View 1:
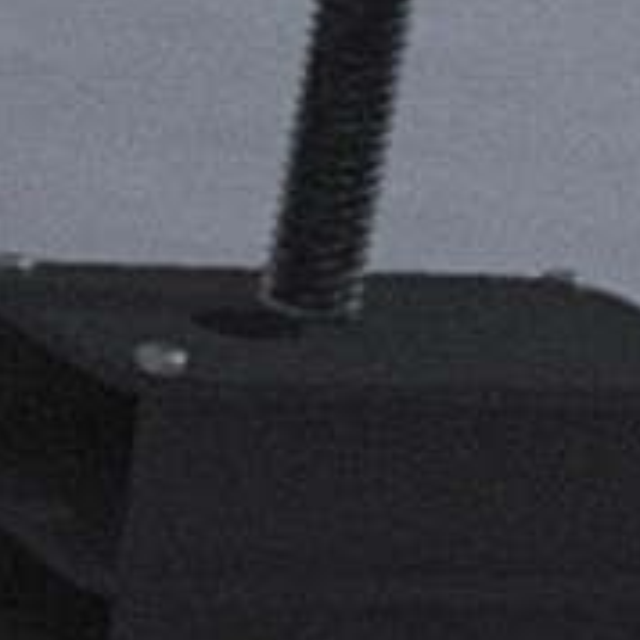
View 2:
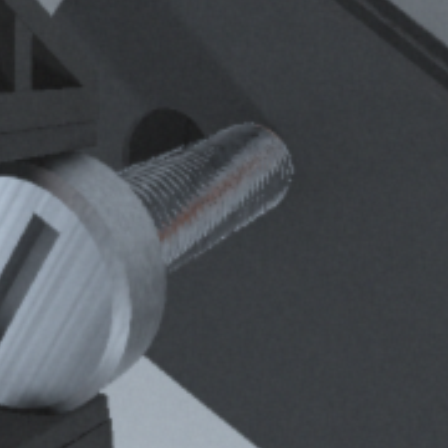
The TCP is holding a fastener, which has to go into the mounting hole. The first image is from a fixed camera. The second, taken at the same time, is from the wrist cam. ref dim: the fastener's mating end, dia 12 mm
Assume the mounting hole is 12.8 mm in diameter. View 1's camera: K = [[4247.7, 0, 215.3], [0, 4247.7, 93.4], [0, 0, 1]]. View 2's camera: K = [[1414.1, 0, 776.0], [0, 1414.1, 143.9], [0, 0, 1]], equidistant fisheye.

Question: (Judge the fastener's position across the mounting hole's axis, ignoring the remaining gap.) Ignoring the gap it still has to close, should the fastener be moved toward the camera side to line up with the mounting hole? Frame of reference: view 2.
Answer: No
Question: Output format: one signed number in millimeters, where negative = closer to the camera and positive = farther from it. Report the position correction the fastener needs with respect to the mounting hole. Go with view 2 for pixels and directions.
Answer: 12
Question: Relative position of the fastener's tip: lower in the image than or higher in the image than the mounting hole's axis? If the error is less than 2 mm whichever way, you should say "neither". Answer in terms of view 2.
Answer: Lower
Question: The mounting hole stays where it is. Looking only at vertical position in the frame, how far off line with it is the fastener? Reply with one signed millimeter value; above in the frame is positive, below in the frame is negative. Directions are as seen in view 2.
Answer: -5 mm
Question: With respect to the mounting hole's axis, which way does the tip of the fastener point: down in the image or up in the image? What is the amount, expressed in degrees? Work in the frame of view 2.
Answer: 3° up
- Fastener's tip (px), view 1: (308, 309)
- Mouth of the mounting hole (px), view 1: (248, 325)
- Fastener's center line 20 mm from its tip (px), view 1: (339, 136)
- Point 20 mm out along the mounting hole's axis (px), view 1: (271, 147)
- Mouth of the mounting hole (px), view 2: (165, 157)
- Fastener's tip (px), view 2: (251, 167)
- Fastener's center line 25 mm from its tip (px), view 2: (180, 203)
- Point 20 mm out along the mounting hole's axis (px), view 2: (101, 175)
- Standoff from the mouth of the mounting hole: 0 mm
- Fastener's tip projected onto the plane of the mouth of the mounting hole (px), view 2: (252, 166)
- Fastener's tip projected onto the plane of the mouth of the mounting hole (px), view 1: (307, 312)
